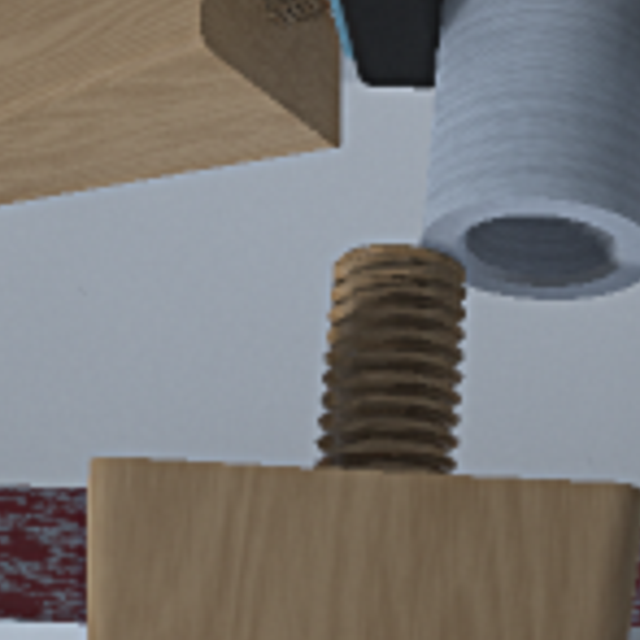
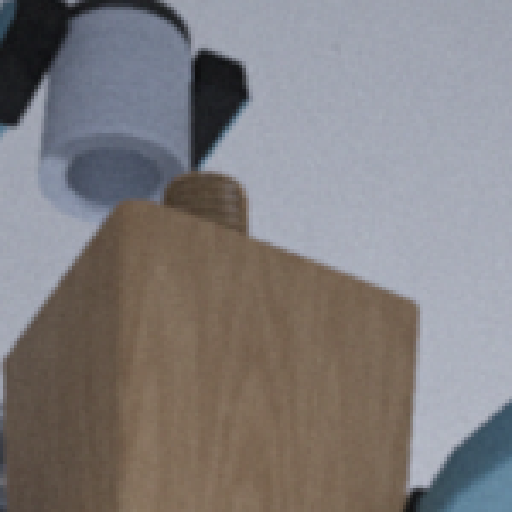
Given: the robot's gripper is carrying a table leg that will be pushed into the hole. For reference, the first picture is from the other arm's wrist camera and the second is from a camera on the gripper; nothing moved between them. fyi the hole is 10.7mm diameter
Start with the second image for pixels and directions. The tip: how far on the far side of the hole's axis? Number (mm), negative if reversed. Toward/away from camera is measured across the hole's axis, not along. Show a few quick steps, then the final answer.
The second image: tip at [205, 196], hole at [113, 181]
The first image: tip at [400, 268], hole at [539, 252]
Let g be the gap along the axis, d the offset away from the second image's camera, and s the offset to the right in the second image
s ≈ 10.3 mm
In the second image it looks 1.0 mm out along the axis: 0.77 g + 0.64 d - 0.03 s = 1.0
In the first image it looks 1.7 mm out along the axis: 0.91 g - 0.38 d + 0.18 s = 1.7
Solving: g = 0.5 mm, d = 1.5 mm
So: 1.5
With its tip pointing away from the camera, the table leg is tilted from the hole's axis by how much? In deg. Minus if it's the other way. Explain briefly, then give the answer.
If it were straight, the table leg would be seen about 51° from end-on
It's seen about 49° from end-on
Its rear end leans 51 - 49 = 2° toward the camera, so its tip points away from the camera
So: 2
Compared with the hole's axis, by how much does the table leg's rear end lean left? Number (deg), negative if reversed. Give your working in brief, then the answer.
Tip at [205, 196]
30 mm back along its center line: [201, 419]
If it were straight, that would be at [201, 425]
The difference has a component of 0.8 px left
At about 9.93 px/mm, that's 0.8 / 9.93 = 0.1 mm
Its rear end leans asin(0.1 / 30) = 0° that way
So: 0
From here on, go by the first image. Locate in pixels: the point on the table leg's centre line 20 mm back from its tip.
[380, 540]
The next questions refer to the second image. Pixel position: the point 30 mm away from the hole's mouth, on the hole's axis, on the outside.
[99, 409]
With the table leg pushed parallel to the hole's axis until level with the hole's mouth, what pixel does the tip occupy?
[205, 193]
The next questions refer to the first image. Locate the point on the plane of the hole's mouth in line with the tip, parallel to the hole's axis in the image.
[401, 262]
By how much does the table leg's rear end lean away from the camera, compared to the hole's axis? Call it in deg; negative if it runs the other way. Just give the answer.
2
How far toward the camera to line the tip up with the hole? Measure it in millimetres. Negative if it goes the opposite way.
3.5
